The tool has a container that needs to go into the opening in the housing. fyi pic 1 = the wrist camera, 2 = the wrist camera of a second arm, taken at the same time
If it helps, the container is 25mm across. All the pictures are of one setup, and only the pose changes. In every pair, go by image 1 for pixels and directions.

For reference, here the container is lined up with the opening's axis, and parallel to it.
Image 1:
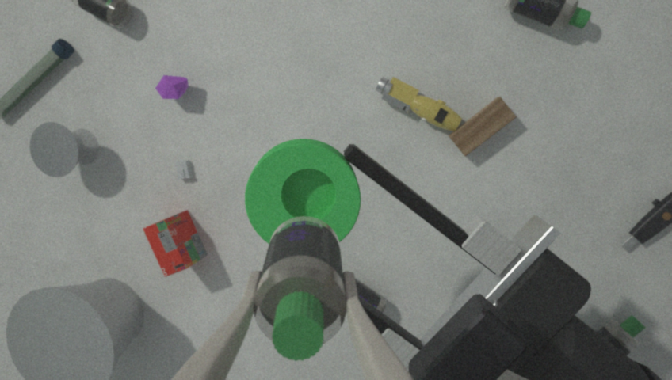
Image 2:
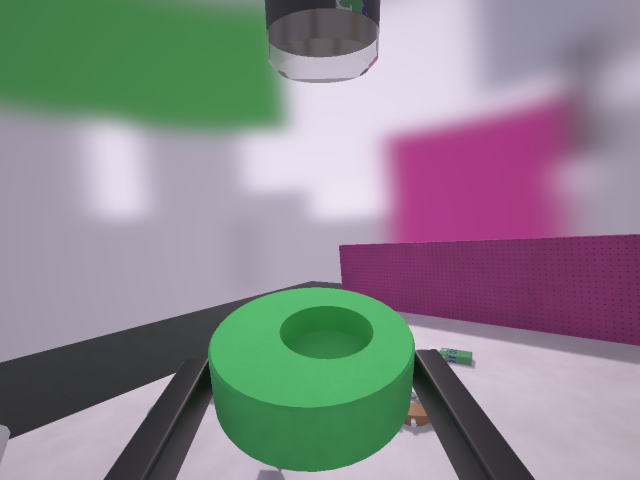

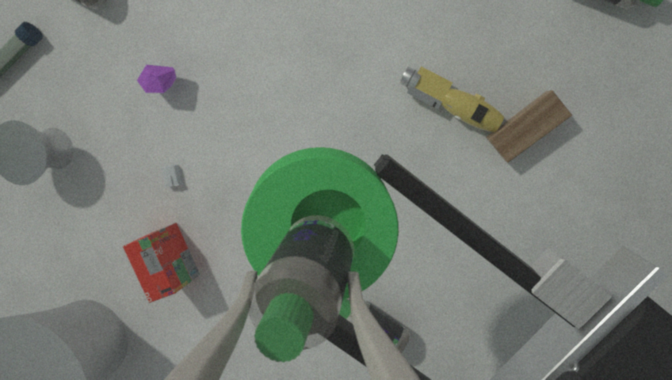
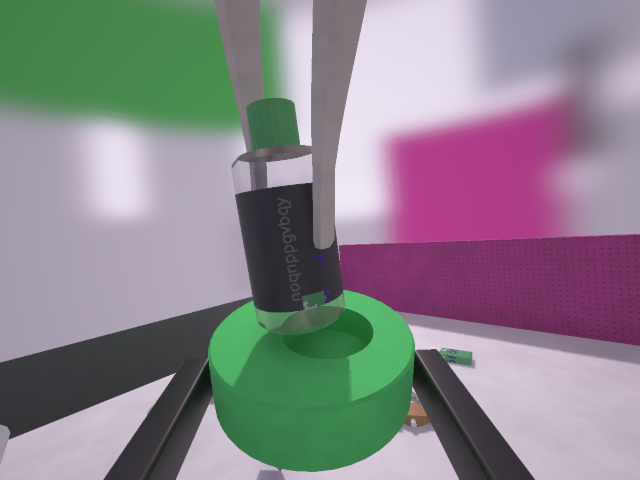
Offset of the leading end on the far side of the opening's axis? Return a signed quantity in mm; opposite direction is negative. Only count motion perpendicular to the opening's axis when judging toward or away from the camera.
6
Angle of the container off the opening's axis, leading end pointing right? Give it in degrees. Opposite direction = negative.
10.1
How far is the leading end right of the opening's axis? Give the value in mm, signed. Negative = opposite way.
-3
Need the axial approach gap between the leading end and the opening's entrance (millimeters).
5 mm

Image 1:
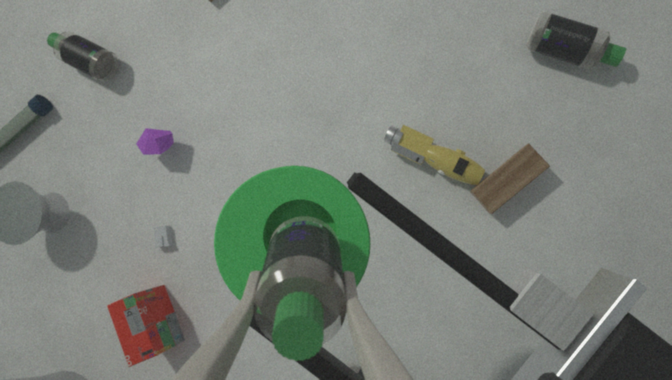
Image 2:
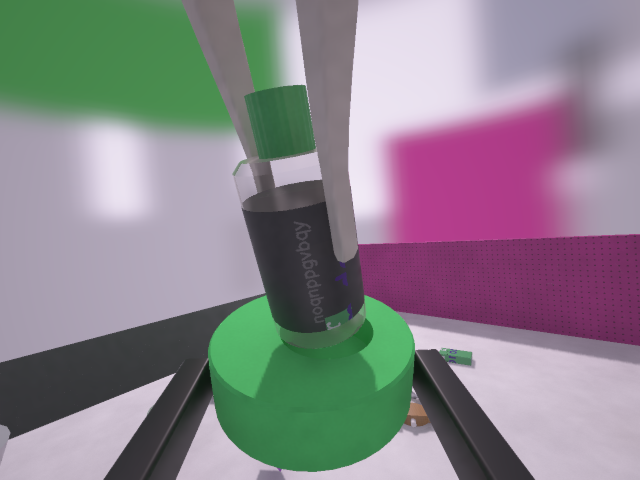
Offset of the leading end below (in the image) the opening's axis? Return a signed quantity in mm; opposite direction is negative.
3
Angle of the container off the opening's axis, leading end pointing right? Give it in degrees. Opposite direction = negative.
-0.6
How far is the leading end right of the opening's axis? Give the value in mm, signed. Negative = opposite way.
2
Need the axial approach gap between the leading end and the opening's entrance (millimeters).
5 mm

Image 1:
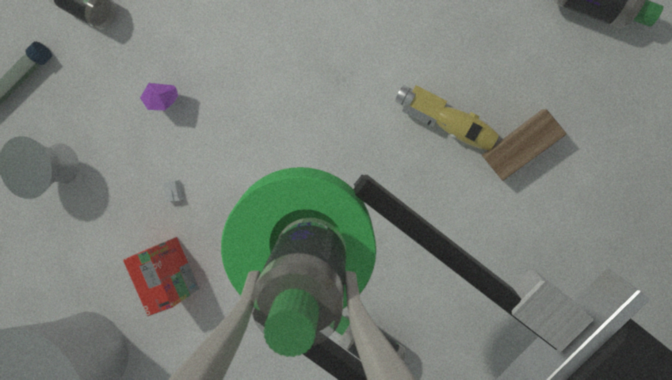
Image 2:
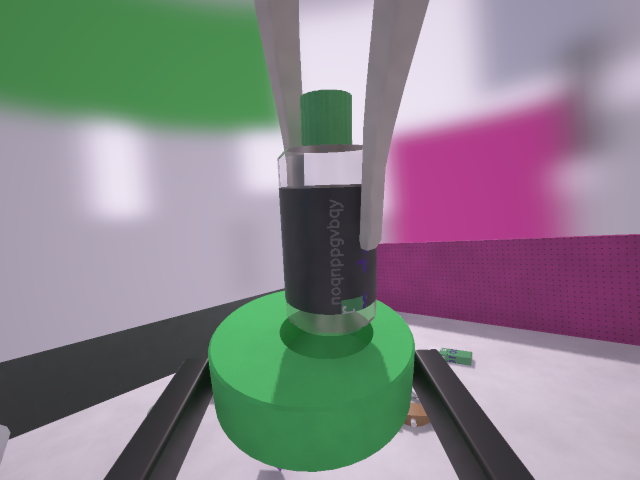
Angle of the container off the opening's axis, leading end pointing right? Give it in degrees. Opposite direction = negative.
2.7
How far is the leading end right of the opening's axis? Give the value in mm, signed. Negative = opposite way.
2
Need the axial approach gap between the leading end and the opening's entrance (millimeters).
5 mm

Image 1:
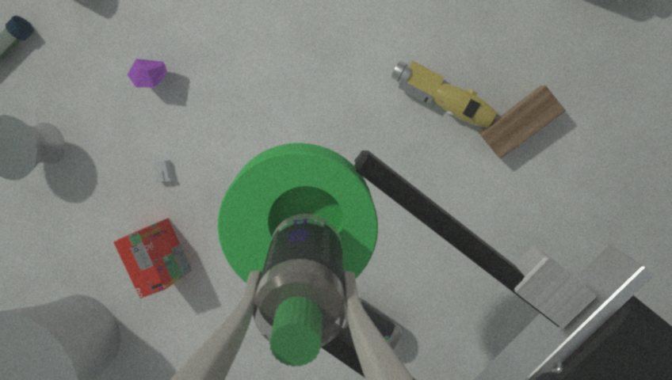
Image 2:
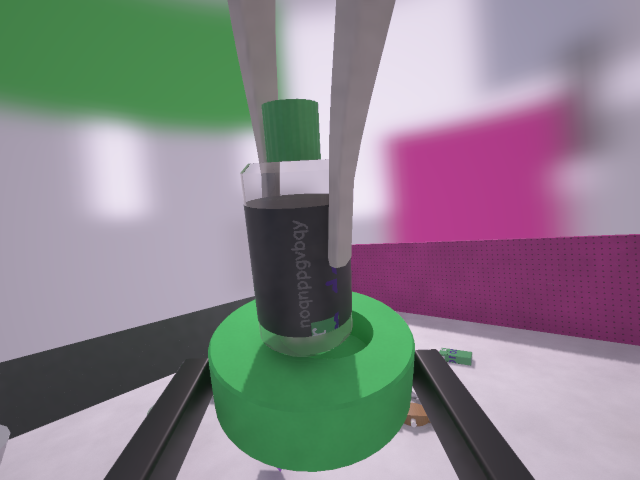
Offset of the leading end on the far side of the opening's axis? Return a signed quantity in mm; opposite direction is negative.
7
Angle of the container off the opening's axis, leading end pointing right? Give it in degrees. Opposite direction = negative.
0.6
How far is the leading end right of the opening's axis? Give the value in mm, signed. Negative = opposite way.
1
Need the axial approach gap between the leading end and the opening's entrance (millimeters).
2 mm

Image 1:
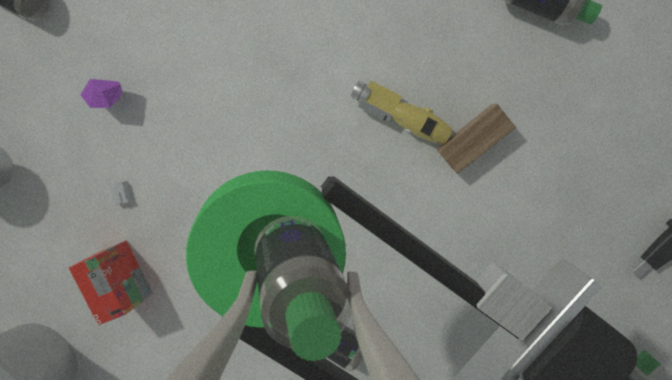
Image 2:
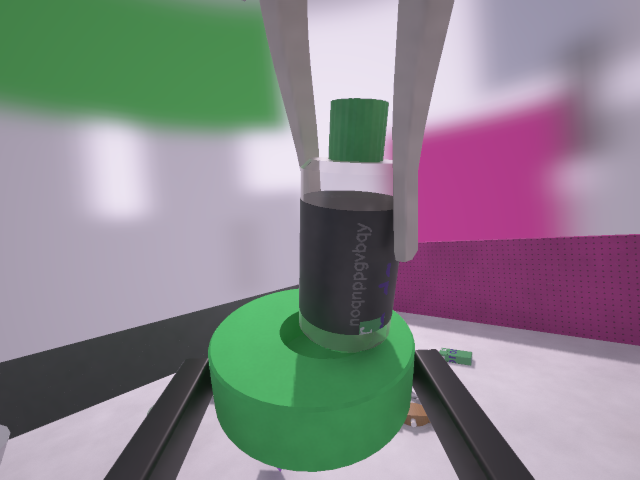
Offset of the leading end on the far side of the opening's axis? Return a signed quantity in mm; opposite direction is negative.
-2
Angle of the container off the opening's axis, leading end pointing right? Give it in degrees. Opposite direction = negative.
-4.9
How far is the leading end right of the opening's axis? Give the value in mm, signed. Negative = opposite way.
5
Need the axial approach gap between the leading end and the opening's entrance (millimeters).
2 mm
